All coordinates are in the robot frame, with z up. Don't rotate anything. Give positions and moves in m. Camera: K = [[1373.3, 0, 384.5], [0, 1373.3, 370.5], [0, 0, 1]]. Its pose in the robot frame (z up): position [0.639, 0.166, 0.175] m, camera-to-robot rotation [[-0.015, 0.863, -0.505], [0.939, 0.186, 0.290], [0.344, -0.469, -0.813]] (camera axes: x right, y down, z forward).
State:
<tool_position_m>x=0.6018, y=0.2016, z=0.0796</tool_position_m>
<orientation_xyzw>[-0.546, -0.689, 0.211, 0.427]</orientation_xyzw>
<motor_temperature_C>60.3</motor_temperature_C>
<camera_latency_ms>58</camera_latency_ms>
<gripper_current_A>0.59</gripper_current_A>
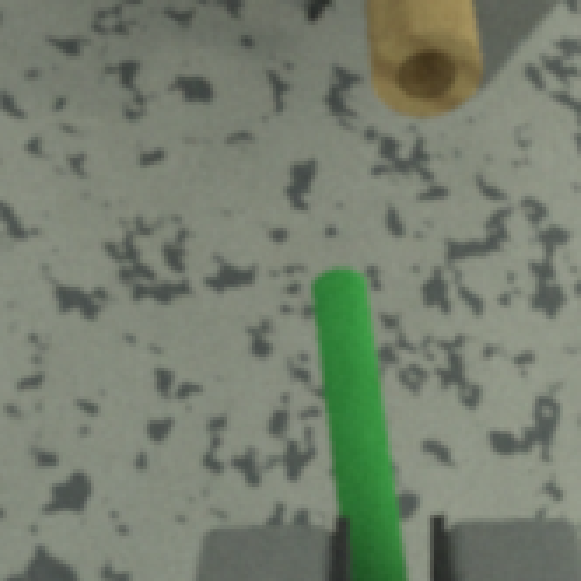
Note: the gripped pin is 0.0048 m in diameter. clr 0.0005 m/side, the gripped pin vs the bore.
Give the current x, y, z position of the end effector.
x=0.6018, y=0.2016, z=0.0796
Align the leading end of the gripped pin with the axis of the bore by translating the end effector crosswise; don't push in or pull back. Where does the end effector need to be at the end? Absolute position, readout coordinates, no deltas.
x=0.6007, y=0.2095, z=0.0852
